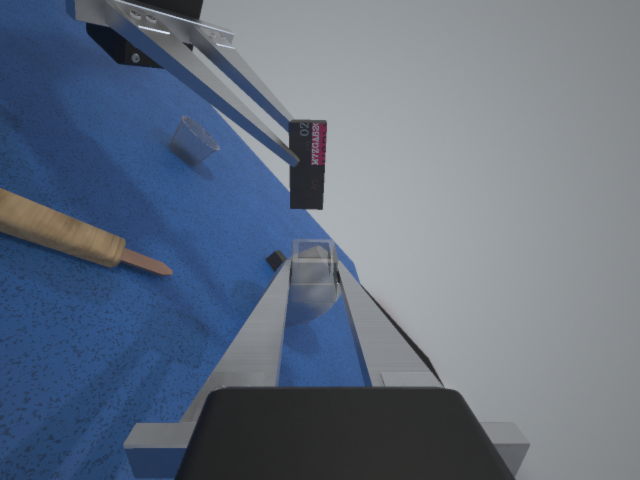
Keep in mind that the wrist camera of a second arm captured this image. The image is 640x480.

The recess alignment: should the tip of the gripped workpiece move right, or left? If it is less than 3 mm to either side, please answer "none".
Right
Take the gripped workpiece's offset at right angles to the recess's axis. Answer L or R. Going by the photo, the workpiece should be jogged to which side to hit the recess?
R
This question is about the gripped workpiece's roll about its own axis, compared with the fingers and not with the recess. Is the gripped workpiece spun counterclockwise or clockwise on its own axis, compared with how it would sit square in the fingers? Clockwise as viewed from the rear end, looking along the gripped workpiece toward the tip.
Counterclockwise
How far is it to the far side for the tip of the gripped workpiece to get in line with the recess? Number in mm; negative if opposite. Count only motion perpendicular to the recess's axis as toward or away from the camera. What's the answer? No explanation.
-7.5
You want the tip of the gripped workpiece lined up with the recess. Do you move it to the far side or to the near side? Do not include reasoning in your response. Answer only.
Near side
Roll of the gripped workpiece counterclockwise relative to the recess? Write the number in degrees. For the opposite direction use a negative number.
-3
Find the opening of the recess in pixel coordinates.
[314, 249]
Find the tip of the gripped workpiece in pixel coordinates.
[307, 203]
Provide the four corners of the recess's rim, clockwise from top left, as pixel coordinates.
[298, 242], [328, 242], [331, 258], [297, 258]
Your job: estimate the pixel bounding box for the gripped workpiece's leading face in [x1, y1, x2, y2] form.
[290, 198, 322, 209]
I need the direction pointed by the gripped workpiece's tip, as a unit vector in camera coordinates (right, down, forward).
[-0.02, 0.87, 0.49]
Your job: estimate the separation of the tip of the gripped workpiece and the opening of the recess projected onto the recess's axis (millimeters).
29.2
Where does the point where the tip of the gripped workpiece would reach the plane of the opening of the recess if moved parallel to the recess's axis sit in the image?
[306, 244]
